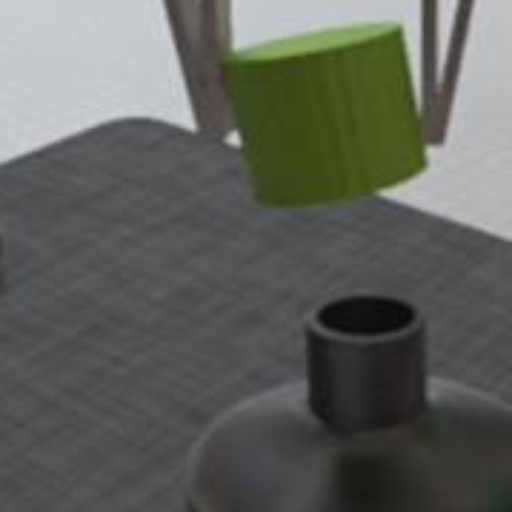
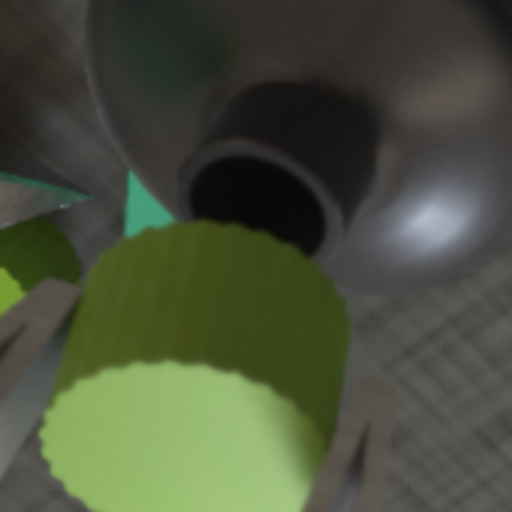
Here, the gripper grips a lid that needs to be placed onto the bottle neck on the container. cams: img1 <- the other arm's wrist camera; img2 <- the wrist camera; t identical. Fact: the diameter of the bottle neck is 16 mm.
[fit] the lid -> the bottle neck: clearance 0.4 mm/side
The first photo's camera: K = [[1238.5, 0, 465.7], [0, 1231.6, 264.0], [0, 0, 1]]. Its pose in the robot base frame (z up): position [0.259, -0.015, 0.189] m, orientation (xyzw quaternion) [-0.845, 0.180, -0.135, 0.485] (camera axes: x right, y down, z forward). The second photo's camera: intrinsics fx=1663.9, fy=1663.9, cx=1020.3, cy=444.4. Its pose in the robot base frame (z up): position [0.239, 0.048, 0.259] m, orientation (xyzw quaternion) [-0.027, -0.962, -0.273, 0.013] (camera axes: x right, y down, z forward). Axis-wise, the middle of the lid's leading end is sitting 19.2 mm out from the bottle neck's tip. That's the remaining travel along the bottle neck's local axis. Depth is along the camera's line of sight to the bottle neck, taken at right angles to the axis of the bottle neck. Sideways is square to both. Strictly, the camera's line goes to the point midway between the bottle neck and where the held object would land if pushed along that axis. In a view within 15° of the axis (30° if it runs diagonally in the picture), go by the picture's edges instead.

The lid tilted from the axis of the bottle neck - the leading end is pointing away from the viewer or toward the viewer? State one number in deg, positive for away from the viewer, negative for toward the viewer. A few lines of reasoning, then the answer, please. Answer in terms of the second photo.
Leading end at (221, 315)
10 mm back along its center line: (203, 394)
If it were straight, that would be at (180, 382)
The difference has a component of 1.8 px away from the viewer
At about 8.62 px/mm, that's 1.8 / 8.62 = 0.2 mm
Its tail end leans asin(0.2 / 10) = 1° that way, so its leading end points toward the viewer
=> -1

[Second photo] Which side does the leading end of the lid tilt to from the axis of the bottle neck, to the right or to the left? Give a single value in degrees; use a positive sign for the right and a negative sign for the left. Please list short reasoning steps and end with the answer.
Leading end at (221, 315)
10 mm back along its center line: (203, 394)
If it were straight, that would be at (180, 382)
The difference has a component of 25.7 px to the right
At about 12.84 px/mm, that's 25.7 / 12.84 = 2.0 mm
Its tail end leans asin(2.0 / 10) = 12° that way, so its leading end points to the left
=> -12

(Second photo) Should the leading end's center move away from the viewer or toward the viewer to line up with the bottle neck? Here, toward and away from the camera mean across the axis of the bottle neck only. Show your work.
The second photo: leading end at (221, 315), bottle neck at (258, 213)
The first photo: leading end at (341, 180), bottle neck at (366, 315)
Let g be the gap along the axis, d the offset away from the second photo's camera, and s the offset to the right in the second photo
s ≈ 1.9 mm
In the second photo it looks 9.5 mm out along the axis: 0.62 g + 0.79 d - 0.01 s = 9.5
In the first photo it looks 16.6 mm out along the axis: 0.91 g + 0.39 d + 0.14 s = 16.6
Solving: g = 19.3 mm, d = -3.1 mm
=> away
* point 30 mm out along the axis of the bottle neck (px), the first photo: (363, 90)
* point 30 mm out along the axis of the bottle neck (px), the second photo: (141, 398)
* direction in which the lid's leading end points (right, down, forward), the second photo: [-0.16, -0.73, 0.66]
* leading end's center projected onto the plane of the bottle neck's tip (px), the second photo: (289, 203)
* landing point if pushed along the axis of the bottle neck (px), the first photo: (344, 322)

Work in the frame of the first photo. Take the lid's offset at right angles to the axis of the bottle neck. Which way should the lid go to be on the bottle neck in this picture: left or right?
right

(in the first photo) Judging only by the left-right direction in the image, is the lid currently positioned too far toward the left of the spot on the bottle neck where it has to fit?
Yes

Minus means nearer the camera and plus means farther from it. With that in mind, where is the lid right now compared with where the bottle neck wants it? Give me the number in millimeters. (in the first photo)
-2.1 mm

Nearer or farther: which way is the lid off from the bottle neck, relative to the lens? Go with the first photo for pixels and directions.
Nearer
